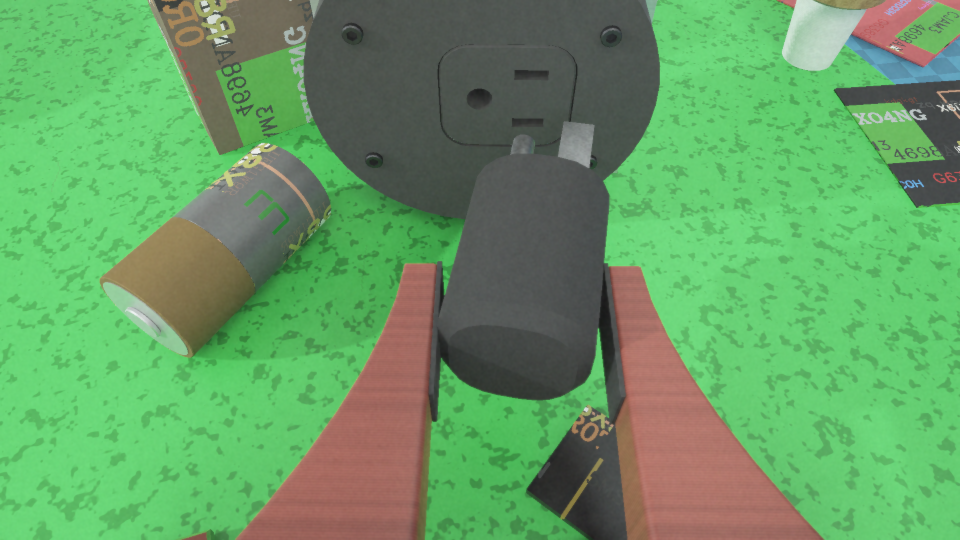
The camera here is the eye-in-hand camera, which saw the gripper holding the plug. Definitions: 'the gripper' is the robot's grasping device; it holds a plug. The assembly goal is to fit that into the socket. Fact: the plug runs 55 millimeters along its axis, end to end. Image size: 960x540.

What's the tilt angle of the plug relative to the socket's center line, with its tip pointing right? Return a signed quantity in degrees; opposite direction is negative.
9.9

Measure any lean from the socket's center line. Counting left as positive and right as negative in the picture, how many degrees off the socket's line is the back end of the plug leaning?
9.9°

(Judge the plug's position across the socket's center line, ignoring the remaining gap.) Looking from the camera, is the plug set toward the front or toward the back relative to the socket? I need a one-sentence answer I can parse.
It is set toward the back.

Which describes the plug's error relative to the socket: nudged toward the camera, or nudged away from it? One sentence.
It's nudged away from the camera.

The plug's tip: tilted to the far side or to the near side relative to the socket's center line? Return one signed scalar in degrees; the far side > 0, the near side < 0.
1.1

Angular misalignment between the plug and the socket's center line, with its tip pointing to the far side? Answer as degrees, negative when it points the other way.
1.1

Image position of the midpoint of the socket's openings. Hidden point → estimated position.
[506, 99]

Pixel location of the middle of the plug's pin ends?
[551, 145]

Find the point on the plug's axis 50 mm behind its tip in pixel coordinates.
[515, 340]

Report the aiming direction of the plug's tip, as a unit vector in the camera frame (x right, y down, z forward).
[0.19, -0.78, 0.60]

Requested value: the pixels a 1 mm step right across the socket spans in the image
4.6

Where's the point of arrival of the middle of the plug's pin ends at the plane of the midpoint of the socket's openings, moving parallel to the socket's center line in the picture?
[549, 115]

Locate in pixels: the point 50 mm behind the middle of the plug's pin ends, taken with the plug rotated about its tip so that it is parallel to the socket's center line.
[567, 345]
